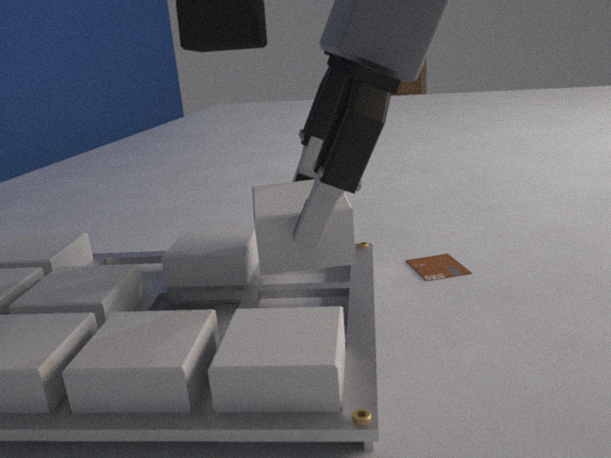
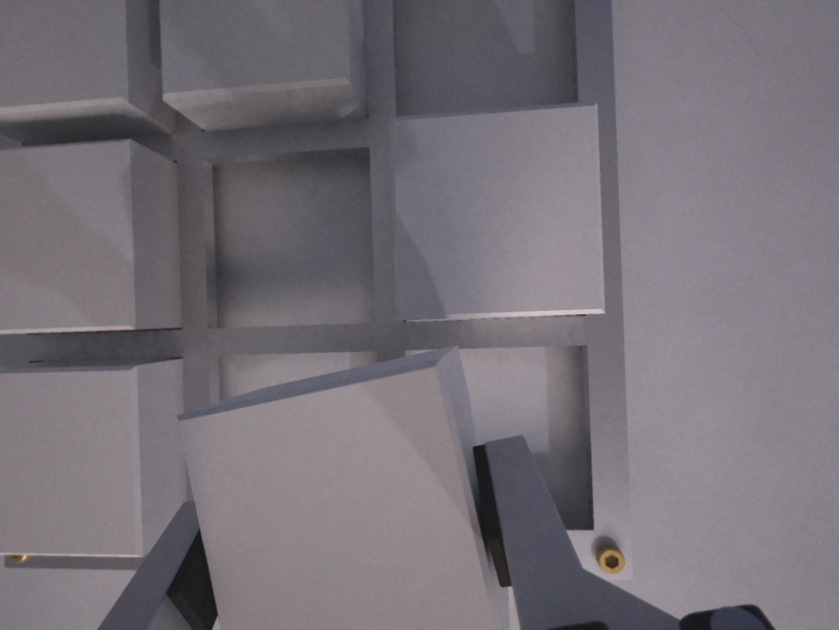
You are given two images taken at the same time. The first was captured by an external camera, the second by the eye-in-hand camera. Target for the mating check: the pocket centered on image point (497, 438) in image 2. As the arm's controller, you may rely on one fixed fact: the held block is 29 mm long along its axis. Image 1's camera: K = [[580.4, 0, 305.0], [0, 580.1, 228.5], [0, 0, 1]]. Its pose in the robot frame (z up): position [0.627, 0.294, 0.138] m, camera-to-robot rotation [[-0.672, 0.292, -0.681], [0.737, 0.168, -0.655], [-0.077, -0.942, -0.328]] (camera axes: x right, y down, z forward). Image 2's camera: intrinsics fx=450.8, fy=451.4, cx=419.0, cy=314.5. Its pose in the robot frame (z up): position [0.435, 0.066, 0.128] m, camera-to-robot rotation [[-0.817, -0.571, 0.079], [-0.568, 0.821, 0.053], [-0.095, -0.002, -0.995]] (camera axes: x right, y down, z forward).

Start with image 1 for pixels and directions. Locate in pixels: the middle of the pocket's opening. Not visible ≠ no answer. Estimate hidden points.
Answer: [309, 265]
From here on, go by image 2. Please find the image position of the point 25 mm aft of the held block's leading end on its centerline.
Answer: [340, 521]
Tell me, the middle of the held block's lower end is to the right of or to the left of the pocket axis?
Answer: left
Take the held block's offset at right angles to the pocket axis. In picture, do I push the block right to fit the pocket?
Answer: Yes
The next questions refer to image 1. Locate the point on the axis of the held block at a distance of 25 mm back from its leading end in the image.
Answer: [299, 204]
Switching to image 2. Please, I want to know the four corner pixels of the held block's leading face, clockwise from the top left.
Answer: [269, 390], [454, 350], [501, 554], [310, 580]
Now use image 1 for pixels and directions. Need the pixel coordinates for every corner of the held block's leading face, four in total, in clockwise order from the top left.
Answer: [260, 238], [339, 228], [353, 264], [262, 275]
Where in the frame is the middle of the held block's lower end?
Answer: [303, 250]
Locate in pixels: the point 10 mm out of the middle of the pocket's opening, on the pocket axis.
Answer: [308, 249]
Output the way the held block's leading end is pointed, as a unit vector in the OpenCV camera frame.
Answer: [0.08, 0.91, 0.40]
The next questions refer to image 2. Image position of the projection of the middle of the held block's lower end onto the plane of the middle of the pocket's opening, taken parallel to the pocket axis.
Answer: [394, 443]
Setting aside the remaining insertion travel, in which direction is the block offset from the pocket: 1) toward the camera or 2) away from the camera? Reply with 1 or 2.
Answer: 2
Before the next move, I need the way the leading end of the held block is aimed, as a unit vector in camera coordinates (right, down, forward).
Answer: [0.17, 0.00, 0.98]
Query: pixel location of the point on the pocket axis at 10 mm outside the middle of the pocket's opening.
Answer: [500, 450]
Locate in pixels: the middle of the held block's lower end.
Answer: [380, 468]
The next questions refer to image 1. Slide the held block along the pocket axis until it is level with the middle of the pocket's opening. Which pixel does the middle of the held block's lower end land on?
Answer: [306, 285]
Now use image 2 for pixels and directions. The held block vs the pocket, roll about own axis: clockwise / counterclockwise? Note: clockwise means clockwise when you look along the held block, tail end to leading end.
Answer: counterclockwise
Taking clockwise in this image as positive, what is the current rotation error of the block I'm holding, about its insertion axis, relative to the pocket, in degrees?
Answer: -11°
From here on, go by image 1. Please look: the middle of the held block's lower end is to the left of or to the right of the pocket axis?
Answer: left
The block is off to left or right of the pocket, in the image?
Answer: Left
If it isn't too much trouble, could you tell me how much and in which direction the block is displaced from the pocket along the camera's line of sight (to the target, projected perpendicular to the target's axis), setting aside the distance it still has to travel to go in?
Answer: 26.6 mm toward the camera
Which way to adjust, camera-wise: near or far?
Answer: Far.
